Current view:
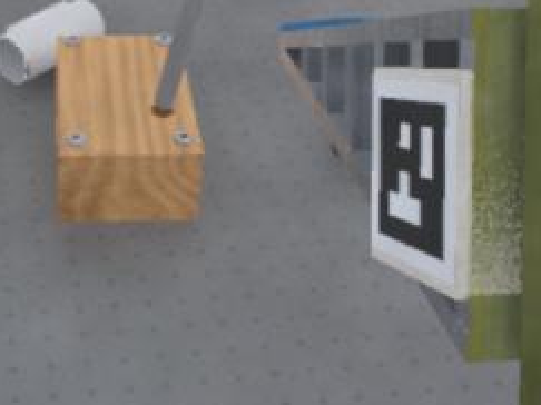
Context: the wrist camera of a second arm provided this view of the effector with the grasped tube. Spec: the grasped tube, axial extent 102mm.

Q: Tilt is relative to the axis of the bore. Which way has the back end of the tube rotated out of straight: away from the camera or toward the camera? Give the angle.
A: Toward the camera, 3°

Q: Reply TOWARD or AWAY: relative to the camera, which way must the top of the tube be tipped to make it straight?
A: AWAY

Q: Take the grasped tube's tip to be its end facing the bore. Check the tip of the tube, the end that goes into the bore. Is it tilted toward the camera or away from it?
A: Away from it

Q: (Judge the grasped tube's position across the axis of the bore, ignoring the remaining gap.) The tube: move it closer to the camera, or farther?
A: Farther

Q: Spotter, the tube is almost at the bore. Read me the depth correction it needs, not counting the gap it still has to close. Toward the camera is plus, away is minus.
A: -9.8 mm

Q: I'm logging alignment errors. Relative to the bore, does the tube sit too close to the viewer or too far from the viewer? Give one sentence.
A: It sits too close to the viewer.

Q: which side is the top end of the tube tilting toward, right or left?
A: right

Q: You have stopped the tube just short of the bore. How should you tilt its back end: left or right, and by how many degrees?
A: Left, 10°

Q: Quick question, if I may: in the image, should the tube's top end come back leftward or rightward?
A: It should come back 10° leftward.
